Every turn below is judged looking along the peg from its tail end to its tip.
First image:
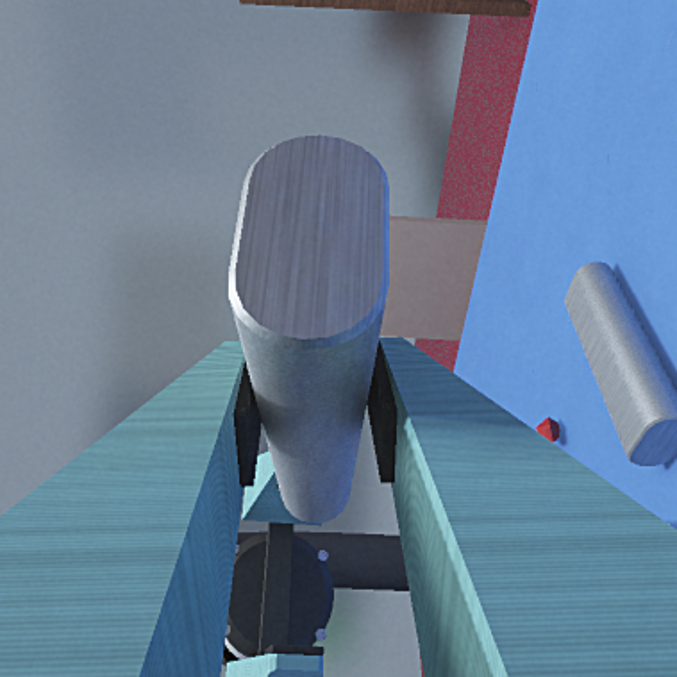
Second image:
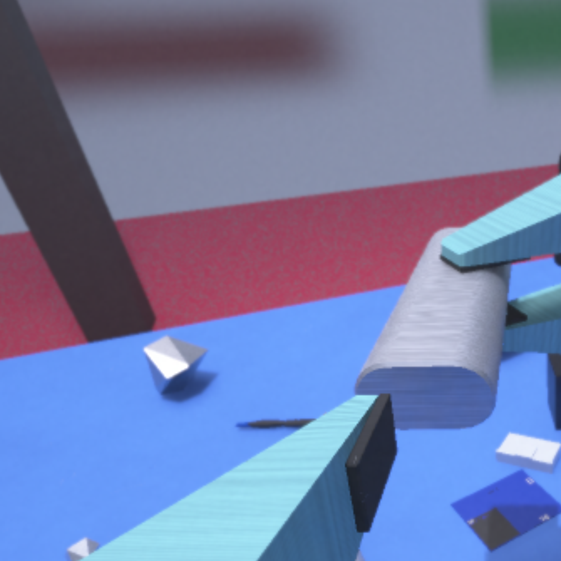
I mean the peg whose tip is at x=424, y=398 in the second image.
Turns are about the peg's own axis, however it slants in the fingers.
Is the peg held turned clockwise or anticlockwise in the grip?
Clockwise
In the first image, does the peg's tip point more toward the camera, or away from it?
Away
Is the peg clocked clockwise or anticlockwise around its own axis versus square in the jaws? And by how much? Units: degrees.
Clockwise, 5°
